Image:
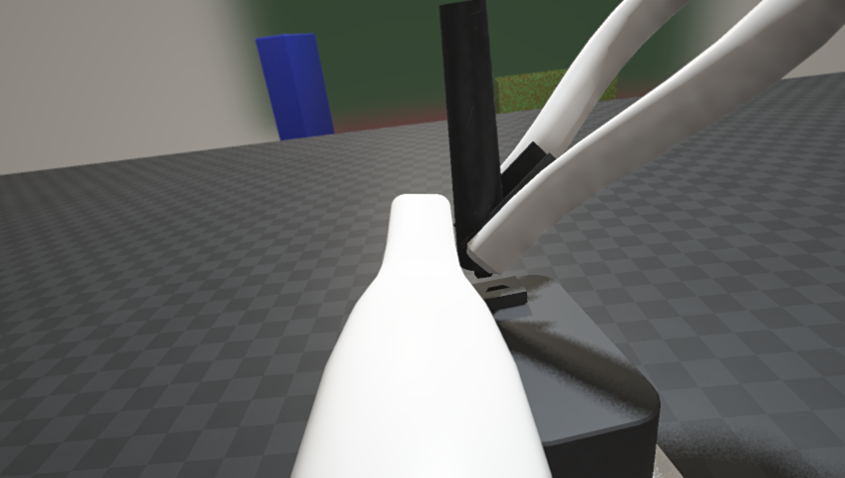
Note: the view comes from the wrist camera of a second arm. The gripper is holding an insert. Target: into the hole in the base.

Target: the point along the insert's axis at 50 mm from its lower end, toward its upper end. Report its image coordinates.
[470, 99]

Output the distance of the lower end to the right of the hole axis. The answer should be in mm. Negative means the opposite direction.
-3.3

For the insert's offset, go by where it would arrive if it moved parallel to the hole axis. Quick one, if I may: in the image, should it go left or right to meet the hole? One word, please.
right

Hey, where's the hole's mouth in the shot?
[496, 288]

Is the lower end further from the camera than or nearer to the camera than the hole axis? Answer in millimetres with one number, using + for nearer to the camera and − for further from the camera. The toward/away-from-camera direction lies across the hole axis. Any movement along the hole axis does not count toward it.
-0.5

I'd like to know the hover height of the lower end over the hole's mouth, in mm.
3.6 mm

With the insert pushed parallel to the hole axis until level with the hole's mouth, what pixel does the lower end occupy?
[485, 287]

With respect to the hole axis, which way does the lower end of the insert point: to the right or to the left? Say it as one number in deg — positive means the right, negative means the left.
0

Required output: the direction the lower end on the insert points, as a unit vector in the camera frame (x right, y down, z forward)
[0.12, 0.91, 0.40]

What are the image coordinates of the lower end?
[484, 277]

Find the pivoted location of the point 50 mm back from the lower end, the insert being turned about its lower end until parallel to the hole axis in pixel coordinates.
[470, 99]
